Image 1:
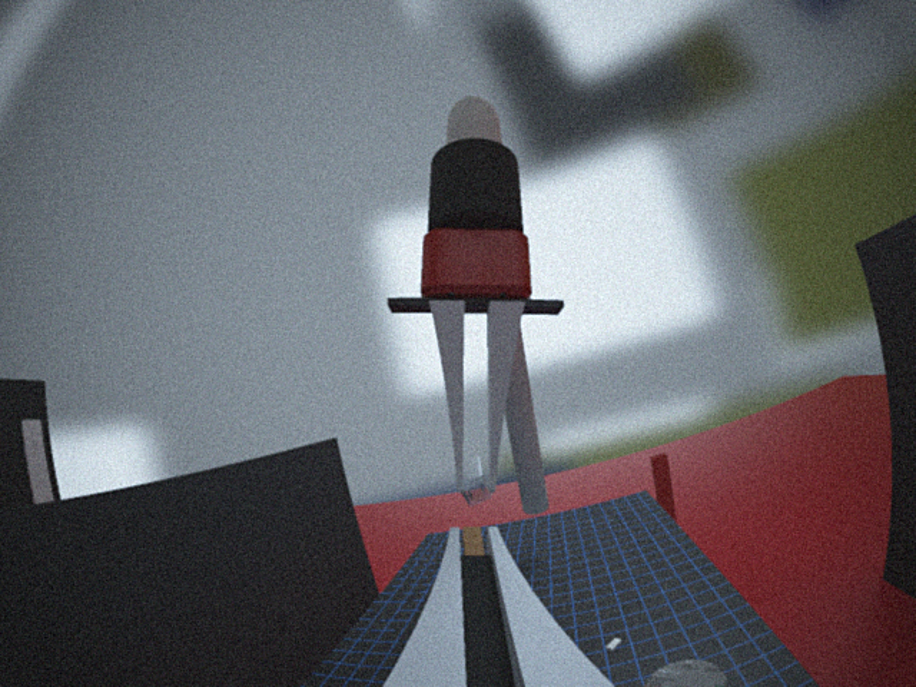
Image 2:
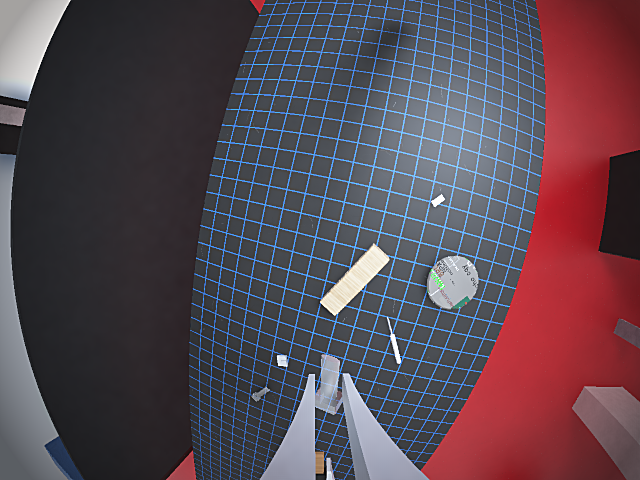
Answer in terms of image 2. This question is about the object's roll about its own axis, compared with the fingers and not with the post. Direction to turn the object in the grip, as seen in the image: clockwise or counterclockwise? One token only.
counterclockwise
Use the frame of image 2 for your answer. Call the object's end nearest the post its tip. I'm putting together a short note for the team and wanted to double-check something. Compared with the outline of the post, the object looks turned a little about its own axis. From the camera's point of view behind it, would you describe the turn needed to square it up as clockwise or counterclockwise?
Counterclockwise
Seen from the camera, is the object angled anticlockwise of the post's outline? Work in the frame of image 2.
No
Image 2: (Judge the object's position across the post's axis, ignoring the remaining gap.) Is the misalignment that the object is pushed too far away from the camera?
Yes
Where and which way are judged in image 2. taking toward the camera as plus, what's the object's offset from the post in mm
-3.9 mm
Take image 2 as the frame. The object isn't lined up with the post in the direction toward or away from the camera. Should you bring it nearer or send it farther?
Nearer
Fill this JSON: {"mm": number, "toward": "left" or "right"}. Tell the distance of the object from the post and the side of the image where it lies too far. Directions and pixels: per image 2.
{"mm": 5.6, "toward": "right"}
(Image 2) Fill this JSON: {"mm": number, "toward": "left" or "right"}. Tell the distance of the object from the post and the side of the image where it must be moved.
{"mm": 5.6, "toward": "left"}
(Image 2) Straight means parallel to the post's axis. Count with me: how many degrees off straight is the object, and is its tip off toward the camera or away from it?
11 degrees, away from the camera.
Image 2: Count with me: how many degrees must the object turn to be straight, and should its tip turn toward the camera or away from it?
11 degrees, toward the camera.
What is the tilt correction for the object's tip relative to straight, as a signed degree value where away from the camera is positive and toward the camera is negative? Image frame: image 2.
-11°
